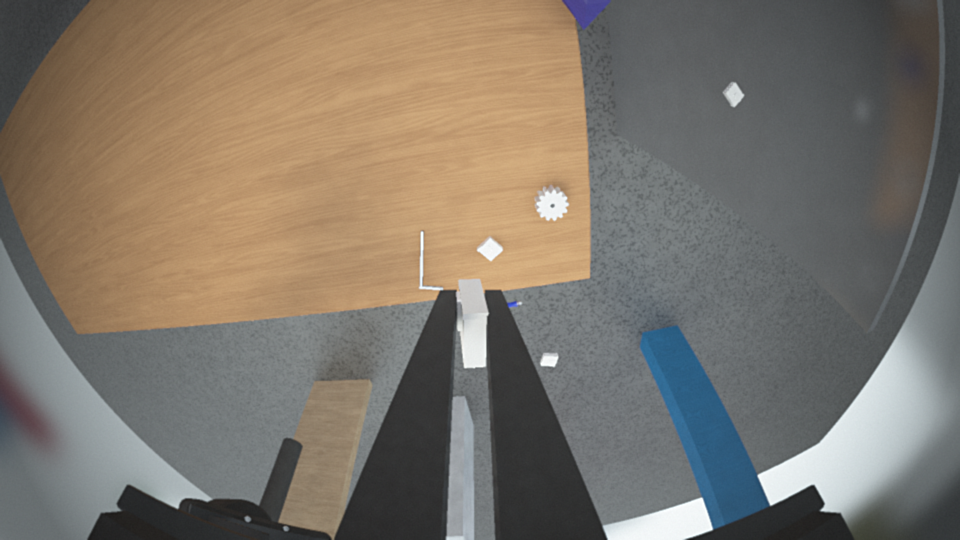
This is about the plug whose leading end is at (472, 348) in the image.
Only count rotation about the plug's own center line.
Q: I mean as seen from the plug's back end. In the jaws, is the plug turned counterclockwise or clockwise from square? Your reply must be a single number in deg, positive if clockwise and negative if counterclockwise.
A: -5
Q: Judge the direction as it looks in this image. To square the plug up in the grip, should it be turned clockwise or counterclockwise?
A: Clockwise
